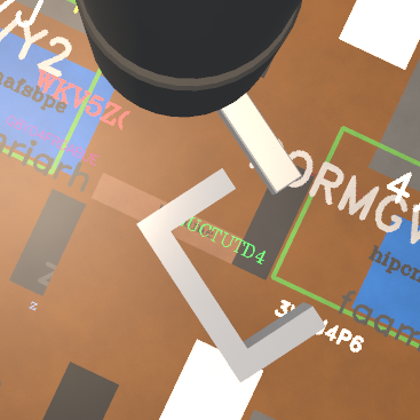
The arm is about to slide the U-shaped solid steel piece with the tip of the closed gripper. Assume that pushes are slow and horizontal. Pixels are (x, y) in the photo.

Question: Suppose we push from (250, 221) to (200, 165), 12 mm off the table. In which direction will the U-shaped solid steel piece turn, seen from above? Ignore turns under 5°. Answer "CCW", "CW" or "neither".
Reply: CCW
